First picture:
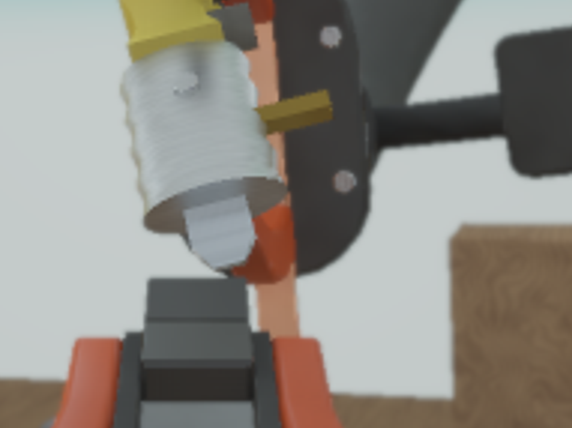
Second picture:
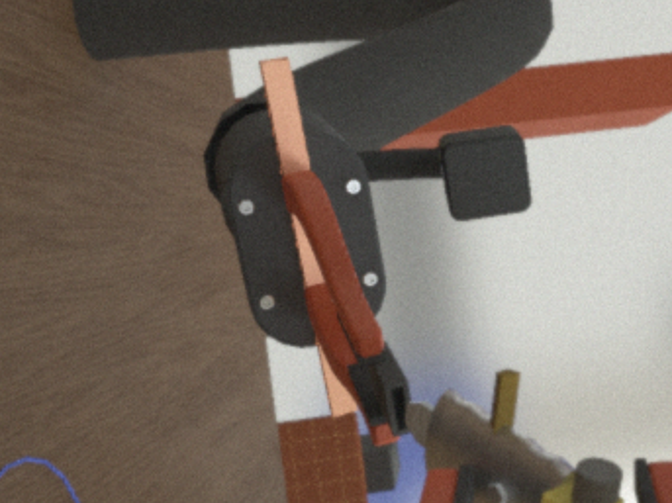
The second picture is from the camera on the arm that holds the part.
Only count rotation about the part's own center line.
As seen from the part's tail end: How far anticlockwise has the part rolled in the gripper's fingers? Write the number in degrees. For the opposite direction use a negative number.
-13

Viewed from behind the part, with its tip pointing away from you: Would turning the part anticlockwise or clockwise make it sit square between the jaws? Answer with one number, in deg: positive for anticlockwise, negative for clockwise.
13

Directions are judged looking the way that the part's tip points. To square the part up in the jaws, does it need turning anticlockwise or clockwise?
Anticlockwise

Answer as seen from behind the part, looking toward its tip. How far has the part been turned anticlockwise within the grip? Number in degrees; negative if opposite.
-13
